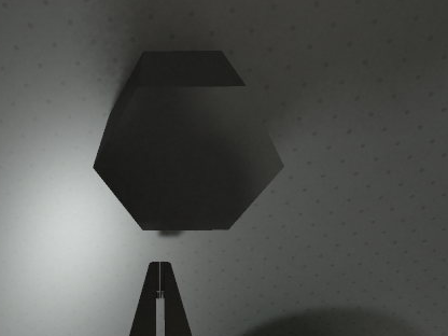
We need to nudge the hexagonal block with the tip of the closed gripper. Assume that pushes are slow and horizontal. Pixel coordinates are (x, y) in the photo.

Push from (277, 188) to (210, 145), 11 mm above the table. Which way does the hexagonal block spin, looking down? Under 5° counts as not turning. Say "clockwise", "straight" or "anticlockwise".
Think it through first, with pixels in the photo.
In the photo, it goes mostly left.
The center of mass is at (183, 136). Projected to the push's height, it's at (182, 126).
The push's line passes through the center of mass.
Pushing left, through the center of mass, slides it with almost no turn.
Answer: straight
